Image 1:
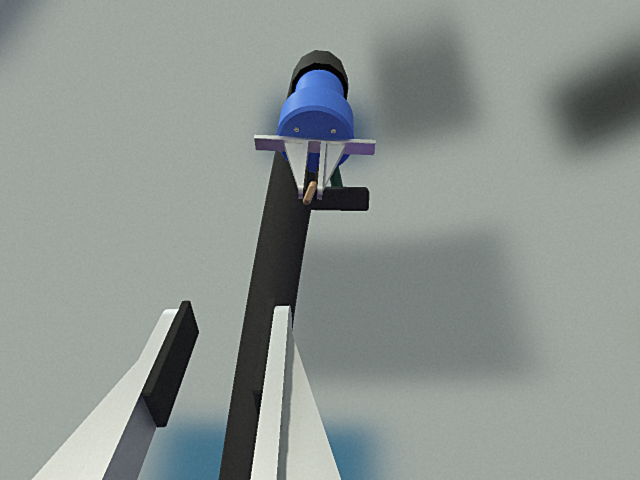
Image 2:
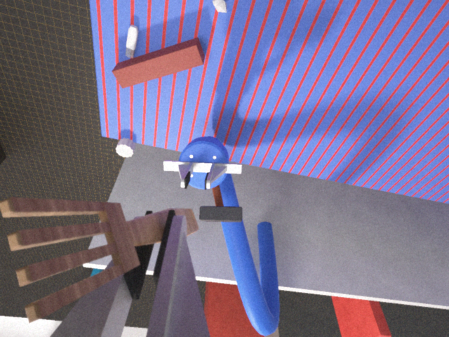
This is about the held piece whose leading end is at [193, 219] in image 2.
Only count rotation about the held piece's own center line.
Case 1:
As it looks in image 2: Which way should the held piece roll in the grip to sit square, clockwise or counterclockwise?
Clockwise
